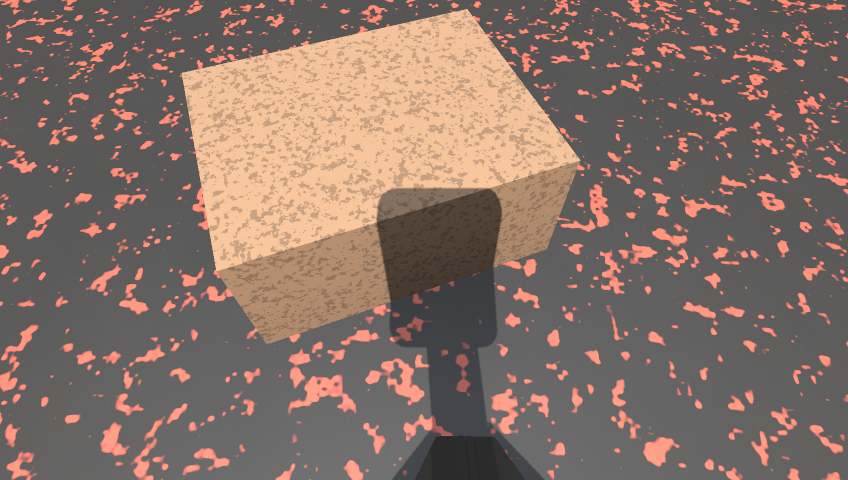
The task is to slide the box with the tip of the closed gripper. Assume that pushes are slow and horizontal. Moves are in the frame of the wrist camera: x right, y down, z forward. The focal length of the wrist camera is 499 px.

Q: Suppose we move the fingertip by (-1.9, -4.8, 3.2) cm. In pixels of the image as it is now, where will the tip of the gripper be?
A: (396, 248)

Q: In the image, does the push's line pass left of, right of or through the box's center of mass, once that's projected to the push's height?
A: Through it

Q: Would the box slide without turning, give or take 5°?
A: Yes

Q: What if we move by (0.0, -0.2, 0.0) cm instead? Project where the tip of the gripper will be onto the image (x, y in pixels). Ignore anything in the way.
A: (462, 432)

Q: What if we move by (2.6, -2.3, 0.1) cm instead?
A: (566, 350)
